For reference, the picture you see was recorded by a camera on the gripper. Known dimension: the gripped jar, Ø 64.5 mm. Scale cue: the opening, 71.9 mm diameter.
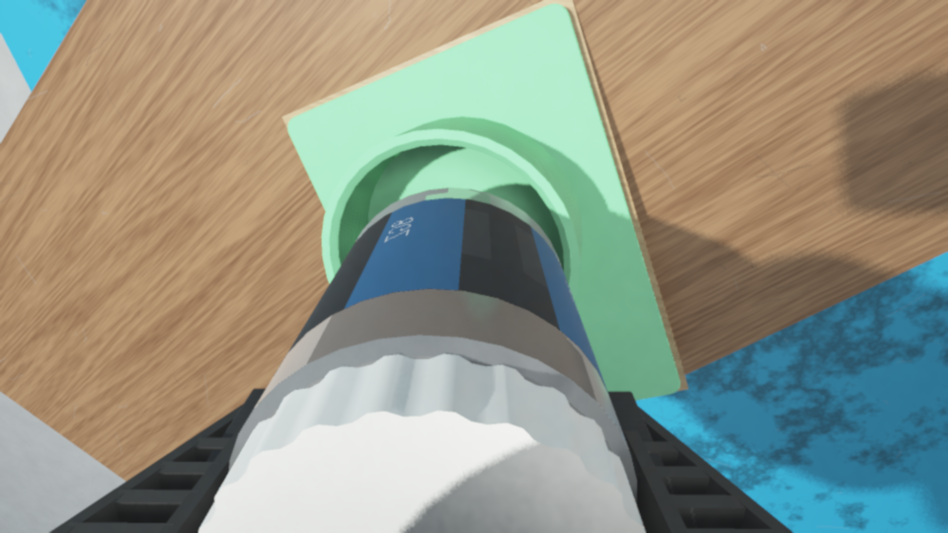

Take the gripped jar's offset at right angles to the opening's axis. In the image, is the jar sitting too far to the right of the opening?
Yes
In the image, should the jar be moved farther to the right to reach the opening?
No
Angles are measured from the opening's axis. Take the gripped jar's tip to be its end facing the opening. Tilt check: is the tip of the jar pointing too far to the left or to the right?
left
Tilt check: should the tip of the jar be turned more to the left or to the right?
right
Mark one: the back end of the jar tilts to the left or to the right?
right
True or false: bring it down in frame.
False
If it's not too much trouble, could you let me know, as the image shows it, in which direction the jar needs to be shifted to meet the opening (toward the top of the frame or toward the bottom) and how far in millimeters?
Toward the top of the frame, 6 mm
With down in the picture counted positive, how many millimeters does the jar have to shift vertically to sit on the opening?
-6 mm
